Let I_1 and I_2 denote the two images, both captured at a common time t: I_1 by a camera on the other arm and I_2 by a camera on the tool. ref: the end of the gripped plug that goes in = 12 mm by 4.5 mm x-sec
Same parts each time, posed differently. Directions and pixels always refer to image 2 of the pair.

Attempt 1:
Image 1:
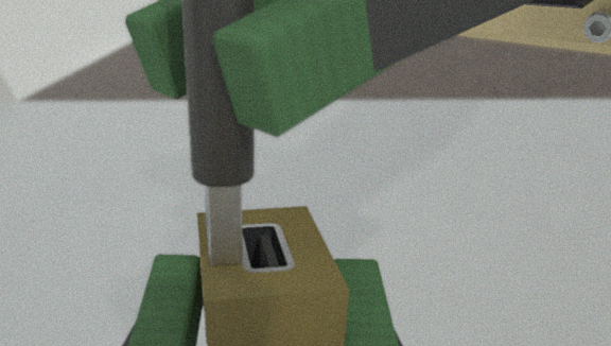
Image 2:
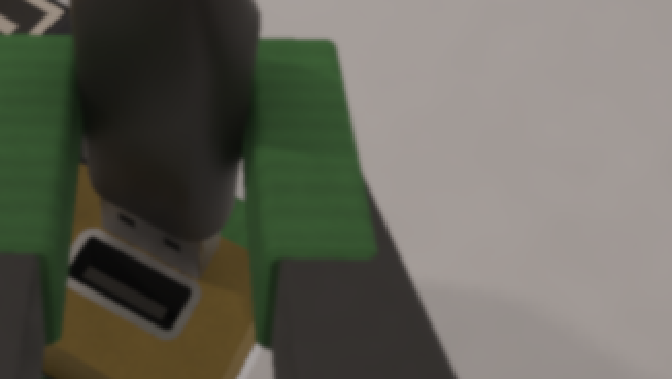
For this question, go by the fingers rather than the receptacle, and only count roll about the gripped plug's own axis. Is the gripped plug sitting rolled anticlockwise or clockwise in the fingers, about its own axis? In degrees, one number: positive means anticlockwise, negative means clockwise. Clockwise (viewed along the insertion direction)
-29

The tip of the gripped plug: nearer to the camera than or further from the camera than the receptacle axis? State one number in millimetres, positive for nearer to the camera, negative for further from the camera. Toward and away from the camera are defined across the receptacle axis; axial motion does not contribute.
-5

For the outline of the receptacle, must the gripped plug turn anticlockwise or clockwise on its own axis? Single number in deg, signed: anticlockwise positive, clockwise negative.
0

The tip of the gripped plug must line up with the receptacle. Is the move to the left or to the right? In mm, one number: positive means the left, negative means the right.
+3
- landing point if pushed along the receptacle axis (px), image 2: [159, 238]
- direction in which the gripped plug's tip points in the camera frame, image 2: [0.00, 0.57, 0.82]

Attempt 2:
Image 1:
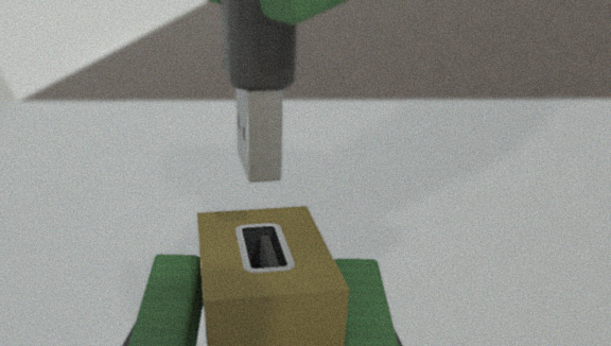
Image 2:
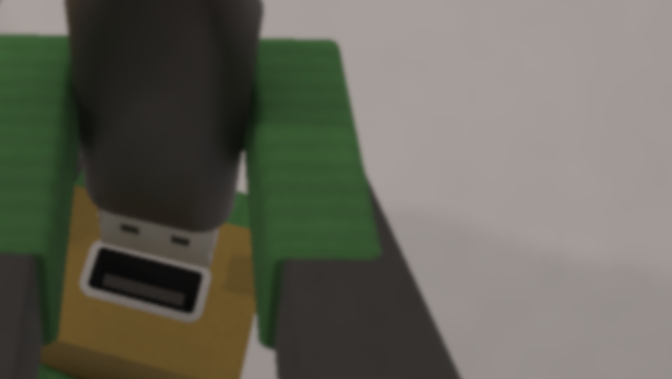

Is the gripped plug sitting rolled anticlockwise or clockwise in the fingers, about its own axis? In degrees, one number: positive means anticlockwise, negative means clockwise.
-13

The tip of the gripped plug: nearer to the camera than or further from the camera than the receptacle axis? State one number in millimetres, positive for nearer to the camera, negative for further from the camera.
0

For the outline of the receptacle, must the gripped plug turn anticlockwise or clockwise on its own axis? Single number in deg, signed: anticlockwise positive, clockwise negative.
-1

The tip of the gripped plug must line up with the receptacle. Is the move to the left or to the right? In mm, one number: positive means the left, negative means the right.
+2
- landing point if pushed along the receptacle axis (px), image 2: [159, 279]
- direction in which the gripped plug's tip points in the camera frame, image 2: [0.00, 0.57, 0.82]

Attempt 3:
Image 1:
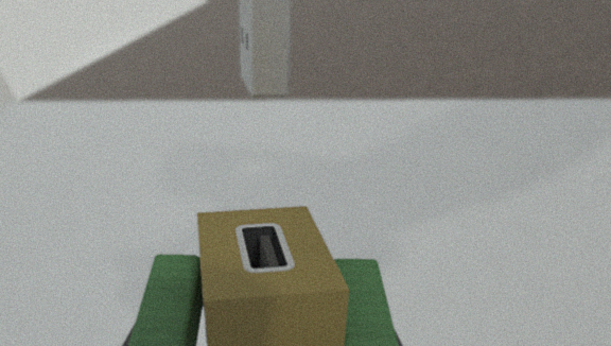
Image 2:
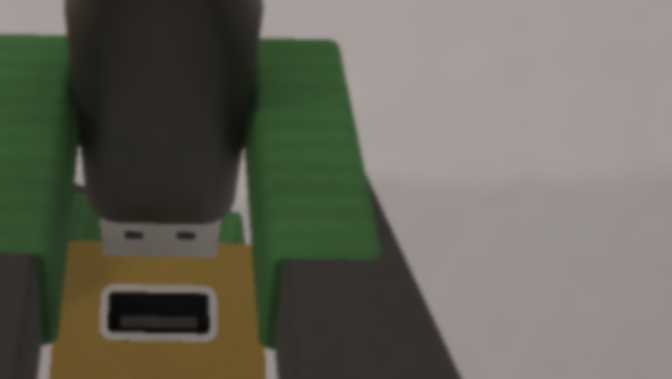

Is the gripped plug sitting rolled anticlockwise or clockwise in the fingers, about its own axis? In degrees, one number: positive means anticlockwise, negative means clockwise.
0

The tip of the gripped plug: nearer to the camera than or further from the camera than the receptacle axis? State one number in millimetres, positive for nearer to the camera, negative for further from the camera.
0

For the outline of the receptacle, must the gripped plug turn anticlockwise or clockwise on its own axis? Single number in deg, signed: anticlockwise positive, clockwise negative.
0

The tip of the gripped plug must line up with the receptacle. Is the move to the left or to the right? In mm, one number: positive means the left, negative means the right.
0
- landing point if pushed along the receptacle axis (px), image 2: [158, 312]
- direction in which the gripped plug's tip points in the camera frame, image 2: [0.00, 0.57, 0.82]

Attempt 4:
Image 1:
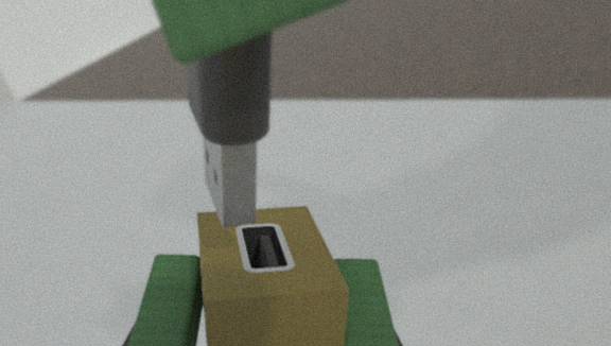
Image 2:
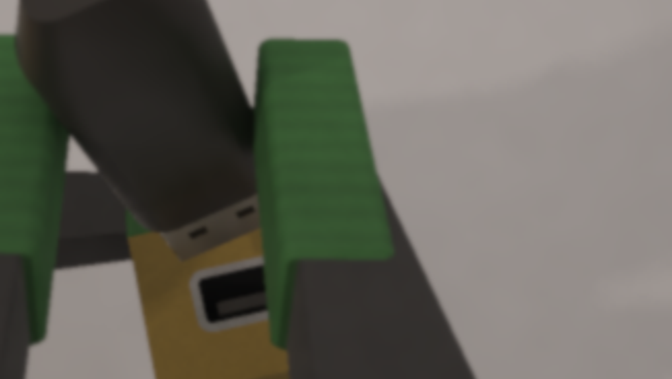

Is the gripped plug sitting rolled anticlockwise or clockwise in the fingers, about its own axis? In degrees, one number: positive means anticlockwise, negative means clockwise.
+20

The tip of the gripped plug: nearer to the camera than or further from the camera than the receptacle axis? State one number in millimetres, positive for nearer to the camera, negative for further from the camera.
-5

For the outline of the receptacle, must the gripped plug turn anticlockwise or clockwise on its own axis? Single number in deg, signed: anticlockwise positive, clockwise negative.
-8

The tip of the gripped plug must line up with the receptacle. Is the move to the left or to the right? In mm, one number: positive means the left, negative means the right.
-3
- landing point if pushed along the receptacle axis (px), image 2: [229, 251]
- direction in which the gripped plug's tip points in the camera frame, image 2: [0.26, 0.51, 0.82]

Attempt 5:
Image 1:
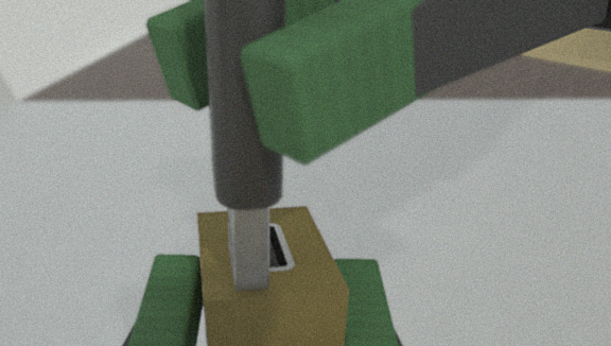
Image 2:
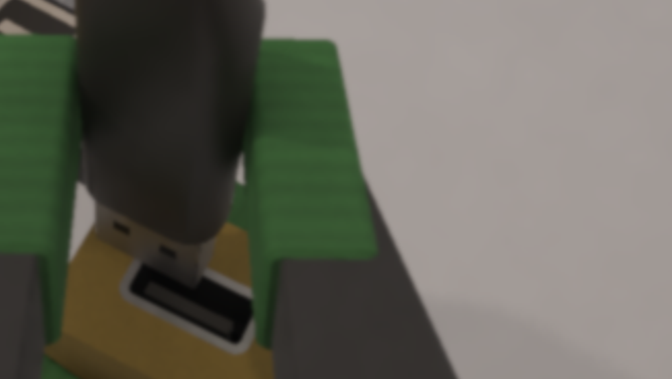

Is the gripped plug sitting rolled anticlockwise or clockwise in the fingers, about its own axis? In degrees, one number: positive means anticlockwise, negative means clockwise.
-27

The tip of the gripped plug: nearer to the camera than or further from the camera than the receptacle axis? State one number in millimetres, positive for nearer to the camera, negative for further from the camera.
-5

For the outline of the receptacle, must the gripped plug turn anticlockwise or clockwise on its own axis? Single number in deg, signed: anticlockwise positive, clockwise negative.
+1

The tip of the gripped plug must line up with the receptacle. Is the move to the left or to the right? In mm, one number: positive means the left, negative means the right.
-5
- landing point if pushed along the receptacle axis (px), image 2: [153, 247]
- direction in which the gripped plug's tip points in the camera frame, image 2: [-0.02, 0.61, 0.79]

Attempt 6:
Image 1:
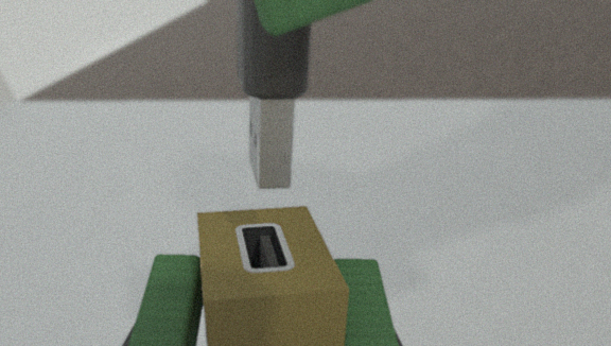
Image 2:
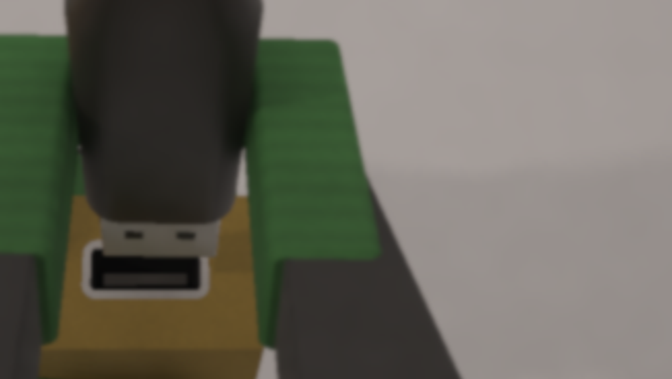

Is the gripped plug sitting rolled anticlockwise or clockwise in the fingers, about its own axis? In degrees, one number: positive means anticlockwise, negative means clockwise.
0

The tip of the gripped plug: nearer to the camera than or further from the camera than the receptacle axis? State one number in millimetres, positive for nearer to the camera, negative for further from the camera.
+1

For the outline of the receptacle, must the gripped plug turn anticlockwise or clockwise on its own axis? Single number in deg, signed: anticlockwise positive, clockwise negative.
+1

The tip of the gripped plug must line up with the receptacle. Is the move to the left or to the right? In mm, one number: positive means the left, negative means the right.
+2
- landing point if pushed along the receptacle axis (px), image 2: [159, 277]
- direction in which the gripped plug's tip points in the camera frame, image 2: [0.00, 0.57, 0.82]
